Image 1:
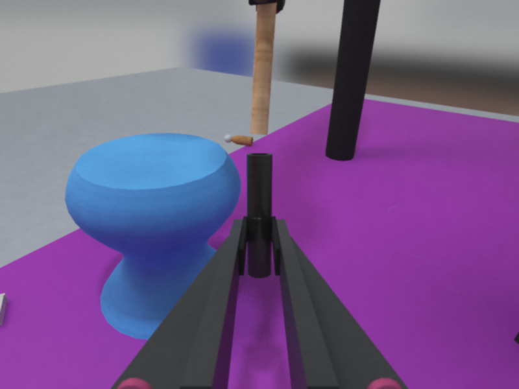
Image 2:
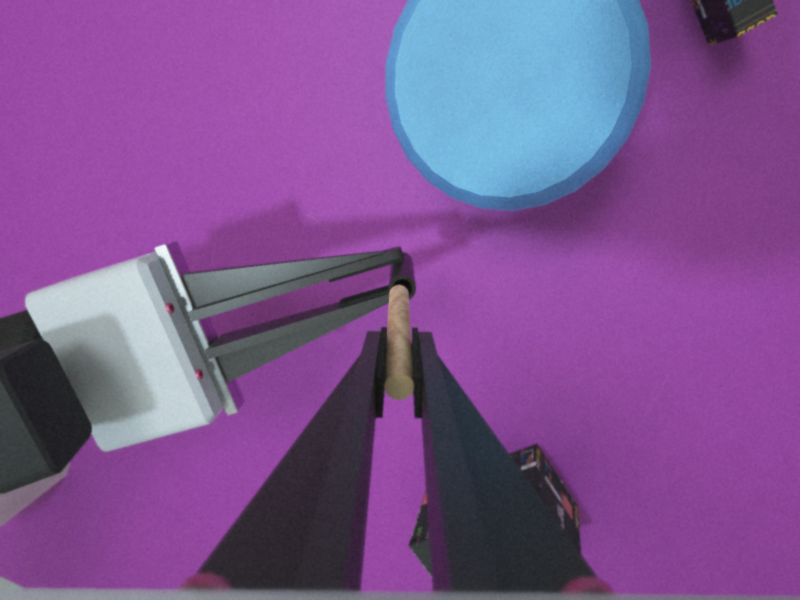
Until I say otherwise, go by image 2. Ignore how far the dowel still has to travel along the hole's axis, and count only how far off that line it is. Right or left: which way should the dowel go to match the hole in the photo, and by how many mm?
Right, 1.3 mm

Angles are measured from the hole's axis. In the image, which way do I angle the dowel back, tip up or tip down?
Tip down

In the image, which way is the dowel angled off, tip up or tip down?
Tip up
